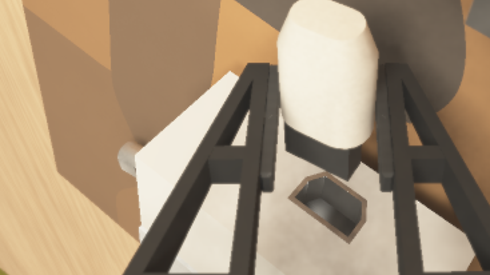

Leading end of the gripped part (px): (327, 151)
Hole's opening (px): (332, 202)
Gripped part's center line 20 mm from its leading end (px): (327, 71)
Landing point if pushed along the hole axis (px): (312, 213)
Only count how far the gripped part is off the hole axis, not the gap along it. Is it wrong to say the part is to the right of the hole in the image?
Yes
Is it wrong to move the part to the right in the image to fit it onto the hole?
No
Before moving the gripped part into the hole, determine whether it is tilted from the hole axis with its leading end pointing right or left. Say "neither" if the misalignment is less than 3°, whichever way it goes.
Right
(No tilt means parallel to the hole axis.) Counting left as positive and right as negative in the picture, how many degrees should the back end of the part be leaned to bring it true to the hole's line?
-8°
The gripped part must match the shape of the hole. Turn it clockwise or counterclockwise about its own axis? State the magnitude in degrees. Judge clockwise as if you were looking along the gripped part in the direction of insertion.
Clockwise, 5°
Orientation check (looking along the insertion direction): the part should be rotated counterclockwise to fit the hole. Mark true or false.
False
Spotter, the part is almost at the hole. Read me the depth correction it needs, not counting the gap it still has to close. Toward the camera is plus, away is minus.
-3.4 mm
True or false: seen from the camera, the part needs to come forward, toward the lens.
False
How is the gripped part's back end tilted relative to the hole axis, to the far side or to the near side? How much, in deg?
Far side, 4°
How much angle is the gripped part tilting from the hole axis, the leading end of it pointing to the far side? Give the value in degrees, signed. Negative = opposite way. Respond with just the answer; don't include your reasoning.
-4
